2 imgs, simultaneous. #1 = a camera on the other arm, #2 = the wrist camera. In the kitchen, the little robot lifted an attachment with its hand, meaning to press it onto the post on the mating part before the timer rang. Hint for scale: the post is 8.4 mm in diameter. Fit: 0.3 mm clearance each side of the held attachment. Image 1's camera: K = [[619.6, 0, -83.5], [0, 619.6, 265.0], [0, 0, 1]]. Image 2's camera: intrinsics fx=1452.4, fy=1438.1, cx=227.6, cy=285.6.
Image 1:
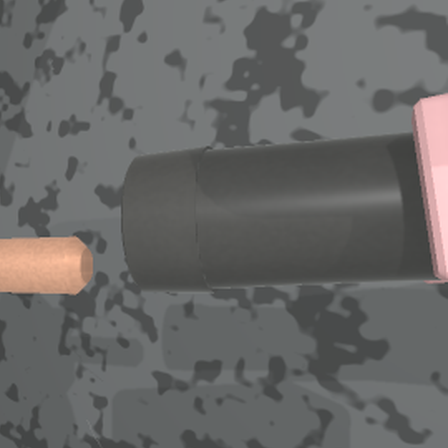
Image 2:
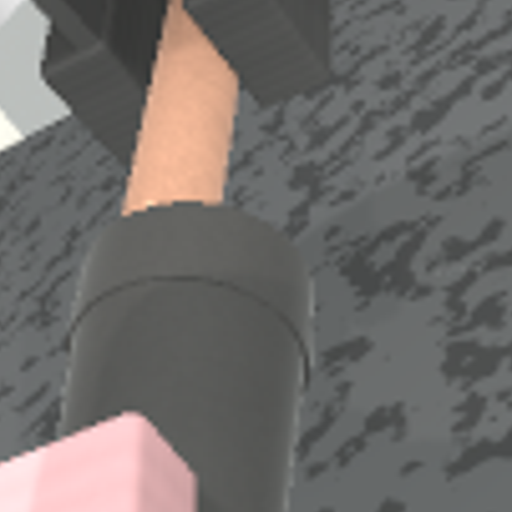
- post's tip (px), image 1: (86, 265)
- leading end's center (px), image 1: (143, 223)
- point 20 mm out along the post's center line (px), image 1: (242, 265)
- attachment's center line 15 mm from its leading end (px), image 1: (272, 215)
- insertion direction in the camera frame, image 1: [-0.80, 0.00, 0.60]
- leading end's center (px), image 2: (197, 287)
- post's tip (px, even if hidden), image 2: (164, 252)
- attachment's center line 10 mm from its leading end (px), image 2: (185, 379)
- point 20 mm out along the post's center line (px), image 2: (131, 431)
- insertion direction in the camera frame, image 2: [0.09, -0.69, 0.71]
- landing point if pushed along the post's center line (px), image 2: (208, 217)
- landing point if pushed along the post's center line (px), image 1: (82, 226)
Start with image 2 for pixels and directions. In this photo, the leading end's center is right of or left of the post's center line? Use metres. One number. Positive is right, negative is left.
0.0032
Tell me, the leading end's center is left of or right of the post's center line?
right
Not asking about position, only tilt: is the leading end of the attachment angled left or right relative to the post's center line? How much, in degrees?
1° left
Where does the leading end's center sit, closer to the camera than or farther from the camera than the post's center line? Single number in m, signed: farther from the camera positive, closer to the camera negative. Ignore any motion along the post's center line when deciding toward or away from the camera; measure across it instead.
-0.0048
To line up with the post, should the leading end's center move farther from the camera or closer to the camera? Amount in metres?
0.0048 m farther
